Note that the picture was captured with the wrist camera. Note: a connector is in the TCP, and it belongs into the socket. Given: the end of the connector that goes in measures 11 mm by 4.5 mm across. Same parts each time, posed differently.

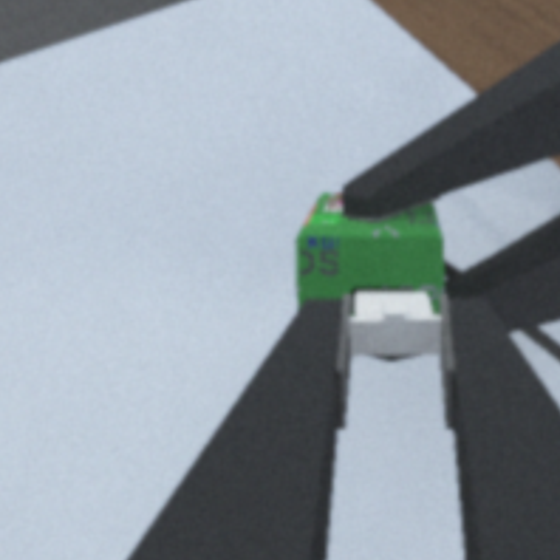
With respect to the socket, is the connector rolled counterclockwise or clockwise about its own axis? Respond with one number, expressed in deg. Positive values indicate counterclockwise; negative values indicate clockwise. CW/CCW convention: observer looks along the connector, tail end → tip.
0

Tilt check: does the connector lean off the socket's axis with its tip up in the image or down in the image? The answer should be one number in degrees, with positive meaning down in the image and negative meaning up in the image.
0

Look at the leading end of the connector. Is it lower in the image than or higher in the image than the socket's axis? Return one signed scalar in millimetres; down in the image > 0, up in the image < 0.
-5

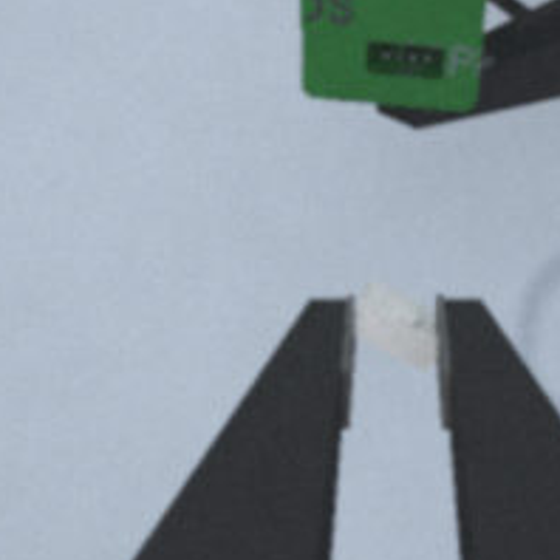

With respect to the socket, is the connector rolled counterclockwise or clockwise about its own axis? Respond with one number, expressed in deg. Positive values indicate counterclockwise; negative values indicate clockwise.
-23

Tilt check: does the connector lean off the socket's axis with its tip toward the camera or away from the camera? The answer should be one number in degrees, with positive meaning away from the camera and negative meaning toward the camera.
19

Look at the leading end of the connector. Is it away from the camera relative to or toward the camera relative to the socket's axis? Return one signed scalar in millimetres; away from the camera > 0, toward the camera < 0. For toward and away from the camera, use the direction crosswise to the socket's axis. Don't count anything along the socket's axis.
34
